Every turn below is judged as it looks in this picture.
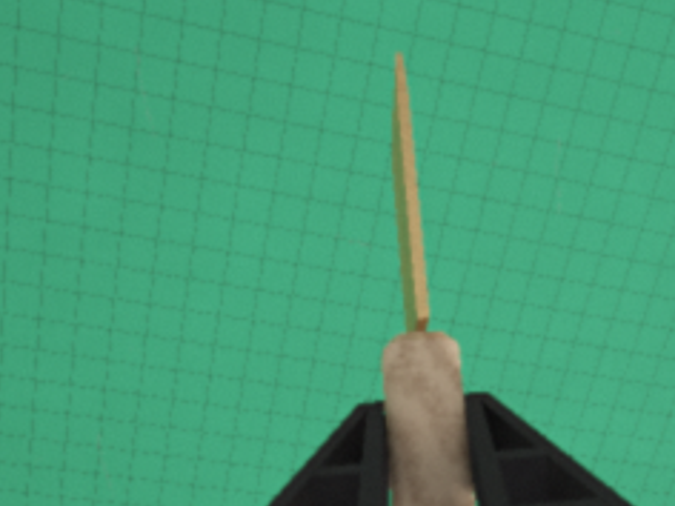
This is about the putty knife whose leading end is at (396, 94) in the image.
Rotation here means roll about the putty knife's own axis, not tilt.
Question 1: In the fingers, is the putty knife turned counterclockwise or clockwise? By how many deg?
clockwise, 5°
